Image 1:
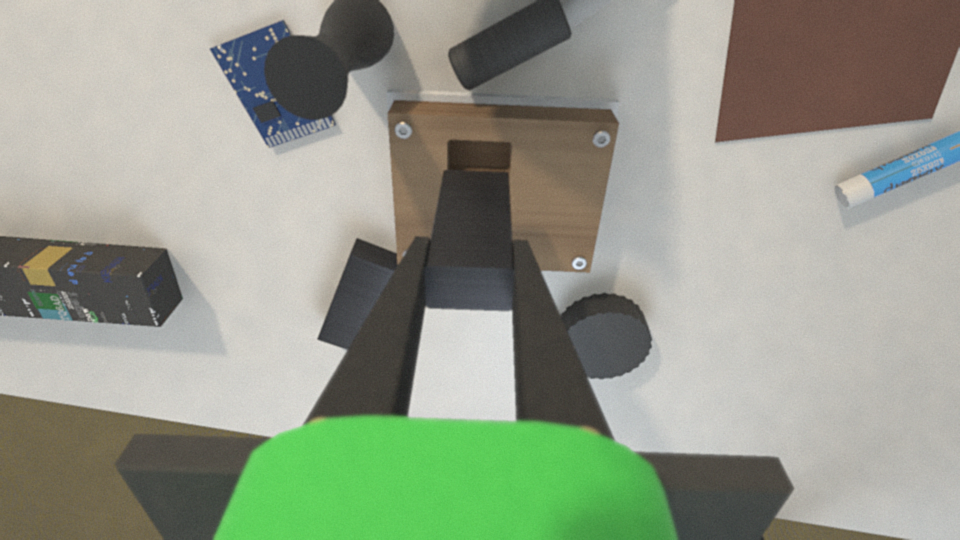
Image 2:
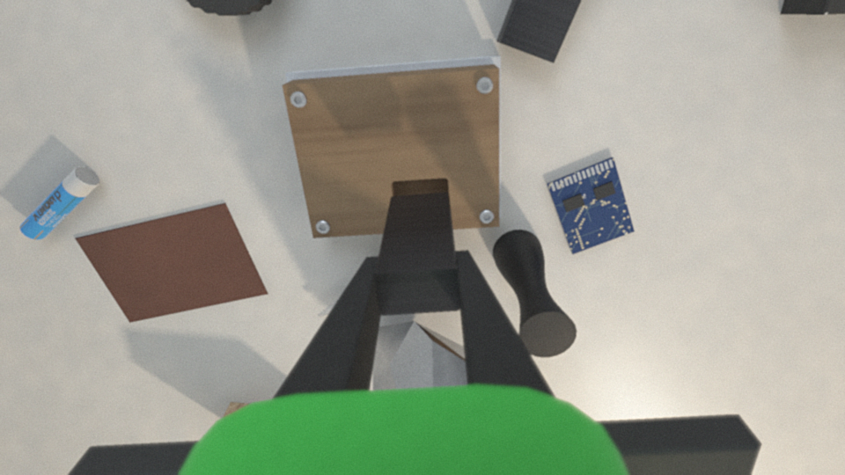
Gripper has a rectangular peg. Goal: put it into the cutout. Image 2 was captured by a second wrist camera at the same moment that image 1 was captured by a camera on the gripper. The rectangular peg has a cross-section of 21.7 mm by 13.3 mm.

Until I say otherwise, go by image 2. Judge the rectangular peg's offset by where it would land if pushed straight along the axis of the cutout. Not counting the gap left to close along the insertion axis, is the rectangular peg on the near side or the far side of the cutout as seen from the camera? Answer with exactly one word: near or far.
near
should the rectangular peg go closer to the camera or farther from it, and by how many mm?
farther from the camera, 2.0 mm
